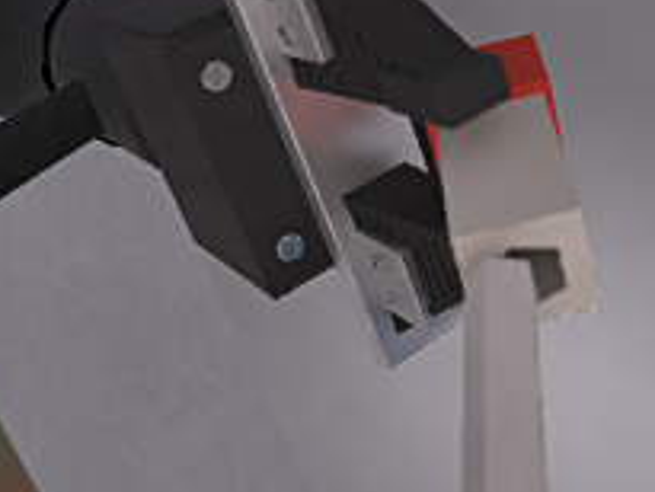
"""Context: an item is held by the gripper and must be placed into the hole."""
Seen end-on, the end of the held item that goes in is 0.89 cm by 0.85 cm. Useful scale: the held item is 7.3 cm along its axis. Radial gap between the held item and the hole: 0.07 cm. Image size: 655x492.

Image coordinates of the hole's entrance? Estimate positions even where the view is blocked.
(529, 276)
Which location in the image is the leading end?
(502, 281)
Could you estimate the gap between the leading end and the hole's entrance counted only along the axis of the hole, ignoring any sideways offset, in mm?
2 mm
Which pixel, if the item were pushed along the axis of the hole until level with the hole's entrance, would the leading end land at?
(500, 270)
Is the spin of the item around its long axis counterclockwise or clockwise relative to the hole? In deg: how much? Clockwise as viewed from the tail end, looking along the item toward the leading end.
clockwise, 1°
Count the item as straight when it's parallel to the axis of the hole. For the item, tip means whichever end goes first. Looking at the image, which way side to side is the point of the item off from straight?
Right
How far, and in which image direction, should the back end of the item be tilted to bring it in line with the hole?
7° to the right
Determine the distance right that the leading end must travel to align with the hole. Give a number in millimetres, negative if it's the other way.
+3
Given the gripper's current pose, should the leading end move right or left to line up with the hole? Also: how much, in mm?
right, 3 mm
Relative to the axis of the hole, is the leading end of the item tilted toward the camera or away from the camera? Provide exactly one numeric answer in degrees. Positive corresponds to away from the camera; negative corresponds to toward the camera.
-7
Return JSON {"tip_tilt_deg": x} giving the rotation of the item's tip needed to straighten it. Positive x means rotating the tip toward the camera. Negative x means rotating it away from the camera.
{"tip_tilt_deg": -7}
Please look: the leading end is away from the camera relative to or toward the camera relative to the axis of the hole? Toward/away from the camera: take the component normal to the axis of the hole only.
toward
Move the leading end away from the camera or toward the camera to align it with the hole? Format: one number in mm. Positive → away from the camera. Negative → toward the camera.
+2
